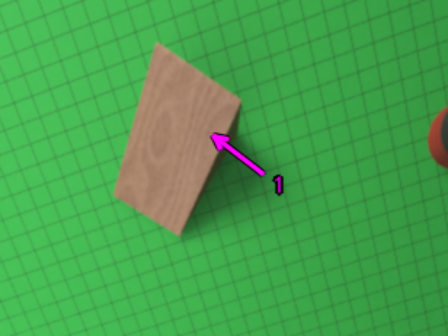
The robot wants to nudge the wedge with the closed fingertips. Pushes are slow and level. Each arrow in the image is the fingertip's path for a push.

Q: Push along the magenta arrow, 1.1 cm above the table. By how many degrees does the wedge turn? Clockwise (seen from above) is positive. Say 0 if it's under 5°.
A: -13

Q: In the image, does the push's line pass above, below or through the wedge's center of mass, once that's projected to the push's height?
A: Above it

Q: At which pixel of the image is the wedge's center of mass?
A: (180, 140)

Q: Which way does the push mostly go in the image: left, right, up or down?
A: left

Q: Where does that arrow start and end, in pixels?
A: From (262, 173) to (214, 136)
